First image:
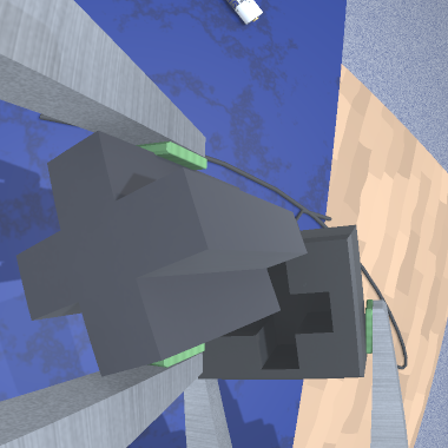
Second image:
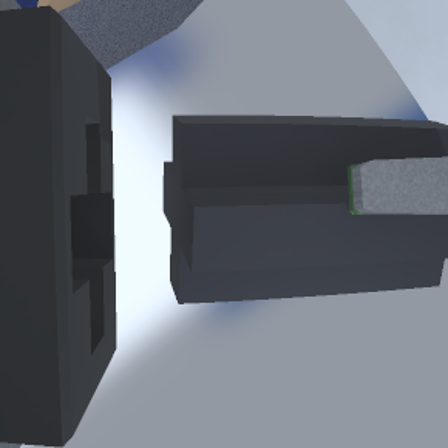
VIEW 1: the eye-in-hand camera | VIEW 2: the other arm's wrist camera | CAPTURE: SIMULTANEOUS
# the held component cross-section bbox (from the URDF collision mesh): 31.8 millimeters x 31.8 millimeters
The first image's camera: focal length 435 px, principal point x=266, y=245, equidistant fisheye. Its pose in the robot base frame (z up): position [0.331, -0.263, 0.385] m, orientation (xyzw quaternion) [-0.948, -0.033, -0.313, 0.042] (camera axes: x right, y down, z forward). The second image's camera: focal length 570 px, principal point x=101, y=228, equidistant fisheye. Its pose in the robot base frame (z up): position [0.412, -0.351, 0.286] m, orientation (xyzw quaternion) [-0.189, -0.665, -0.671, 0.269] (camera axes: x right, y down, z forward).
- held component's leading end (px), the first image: x=240, y=255
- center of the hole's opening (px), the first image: x=272, y=315
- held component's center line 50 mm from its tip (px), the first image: x=116, y=253
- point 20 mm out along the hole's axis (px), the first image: x=250, y=342
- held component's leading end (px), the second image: x=175, y=209
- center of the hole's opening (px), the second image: x=95, y=233
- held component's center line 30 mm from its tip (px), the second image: x=332, y=205
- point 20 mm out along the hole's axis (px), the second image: x=235, y=232
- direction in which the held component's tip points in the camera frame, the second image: [-1.00, 0.03, -0.03]
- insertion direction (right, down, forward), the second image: [-0.99, 0.01, 0.16]
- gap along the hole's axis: 10.9 mm
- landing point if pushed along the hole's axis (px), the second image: x=114, y=210
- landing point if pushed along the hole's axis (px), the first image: x=253, y=247
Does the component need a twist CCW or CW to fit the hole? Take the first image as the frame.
It needs a 15° twist CW.
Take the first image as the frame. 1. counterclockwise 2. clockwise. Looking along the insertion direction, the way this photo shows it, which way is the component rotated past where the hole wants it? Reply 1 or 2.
1
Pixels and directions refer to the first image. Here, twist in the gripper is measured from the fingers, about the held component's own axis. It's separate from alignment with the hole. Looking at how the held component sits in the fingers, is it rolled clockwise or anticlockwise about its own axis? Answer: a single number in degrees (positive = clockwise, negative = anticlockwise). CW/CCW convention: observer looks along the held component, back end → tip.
-20
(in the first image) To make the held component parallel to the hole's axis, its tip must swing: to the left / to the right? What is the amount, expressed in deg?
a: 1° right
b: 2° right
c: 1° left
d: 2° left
d
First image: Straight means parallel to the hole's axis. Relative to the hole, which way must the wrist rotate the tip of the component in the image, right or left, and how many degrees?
Left, 2 degrees
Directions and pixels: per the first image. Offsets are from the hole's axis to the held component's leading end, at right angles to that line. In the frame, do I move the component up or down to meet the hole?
down
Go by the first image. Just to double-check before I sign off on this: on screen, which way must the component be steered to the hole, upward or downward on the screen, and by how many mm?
Downward, 18.8 mm
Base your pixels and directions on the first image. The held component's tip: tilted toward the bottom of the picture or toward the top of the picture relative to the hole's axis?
down
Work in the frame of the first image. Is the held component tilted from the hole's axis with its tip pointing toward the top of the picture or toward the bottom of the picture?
down
